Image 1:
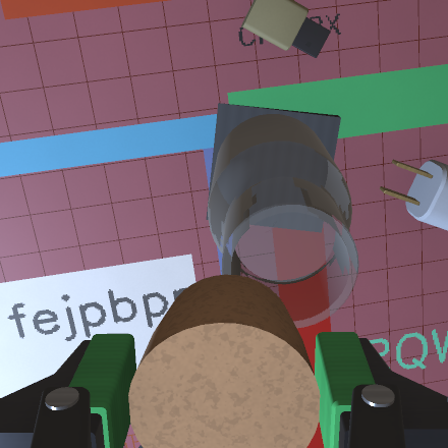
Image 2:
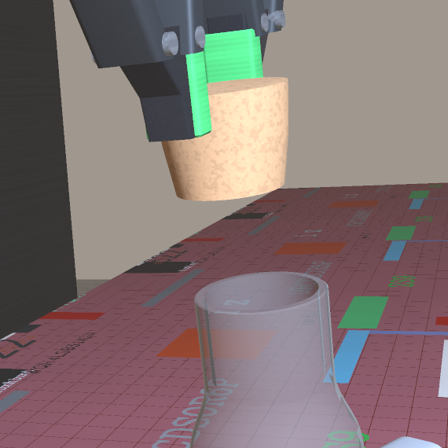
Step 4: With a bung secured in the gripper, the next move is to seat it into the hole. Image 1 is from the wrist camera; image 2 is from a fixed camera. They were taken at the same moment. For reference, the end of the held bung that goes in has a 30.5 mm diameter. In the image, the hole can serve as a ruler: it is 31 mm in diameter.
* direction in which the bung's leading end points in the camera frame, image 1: [-0.01, -0.30, 0.95]

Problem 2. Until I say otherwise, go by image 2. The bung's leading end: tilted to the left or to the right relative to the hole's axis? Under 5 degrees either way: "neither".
neither
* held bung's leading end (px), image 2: (230,188)
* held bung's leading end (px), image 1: (228,332)
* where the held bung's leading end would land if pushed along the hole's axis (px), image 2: (242,309)
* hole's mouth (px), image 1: (290,268)
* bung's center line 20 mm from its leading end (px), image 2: (221,106)
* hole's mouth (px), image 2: (260,290)
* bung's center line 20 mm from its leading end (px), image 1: (225,392)
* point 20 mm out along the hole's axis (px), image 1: (297,304)

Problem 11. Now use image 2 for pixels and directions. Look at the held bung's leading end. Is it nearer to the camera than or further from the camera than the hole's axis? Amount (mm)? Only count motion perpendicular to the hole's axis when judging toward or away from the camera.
nearer, 14.5 mm

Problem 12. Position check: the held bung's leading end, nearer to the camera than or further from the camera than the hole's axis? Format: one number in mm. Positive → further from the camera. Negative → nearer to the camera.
-14.5

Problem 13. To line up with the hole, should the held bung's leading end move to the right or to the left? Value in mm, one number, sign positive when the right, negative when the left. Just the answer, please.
5.1

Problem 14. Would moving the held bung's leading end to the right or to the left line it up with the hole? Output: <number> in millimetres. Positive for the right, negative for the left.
5.1
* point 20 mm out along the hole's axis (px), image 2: (253,218)
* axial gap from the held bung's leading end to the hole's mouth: 31.6 mm
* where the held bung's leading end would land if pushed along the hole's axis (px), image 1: (231,269)
